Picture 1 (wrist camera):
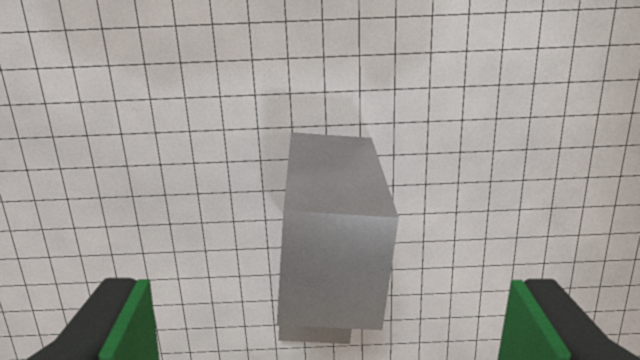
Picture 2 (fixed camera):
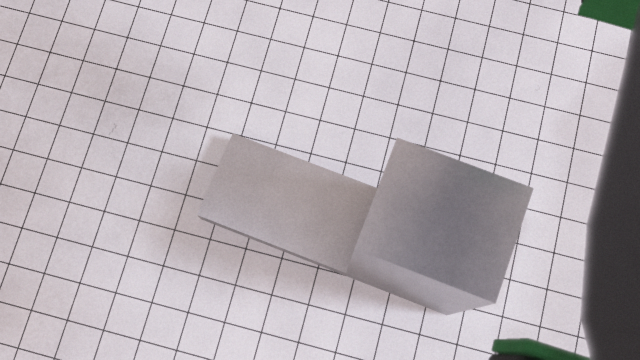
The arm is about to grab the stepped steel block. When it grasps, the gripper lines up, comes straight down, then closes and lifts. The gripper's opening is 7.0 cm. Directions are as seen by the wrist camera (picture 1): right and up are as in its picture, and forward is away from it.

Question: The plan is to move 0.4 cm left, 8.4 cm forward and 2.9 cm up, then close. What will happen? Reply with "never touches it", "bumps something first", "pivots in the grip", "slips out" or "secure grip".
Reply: secure grip

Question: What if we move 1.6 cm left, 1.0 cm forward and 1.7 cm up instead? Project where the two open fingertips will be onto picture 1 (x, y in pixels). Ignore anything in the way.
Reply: (98, 236) and (416, 237)

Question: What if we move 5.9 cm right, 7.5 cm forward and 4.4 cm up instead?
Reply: (396, 135) and (602, 136)

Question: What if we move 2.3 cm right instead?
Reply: (268, 324) and (612, 325)

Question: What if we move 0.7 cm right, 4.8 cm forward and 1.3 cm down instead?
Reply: (230, 327) and (472, 327)

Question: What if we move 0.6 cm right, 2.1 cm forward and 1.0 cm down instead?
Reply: (209, 342) and (499, 342)
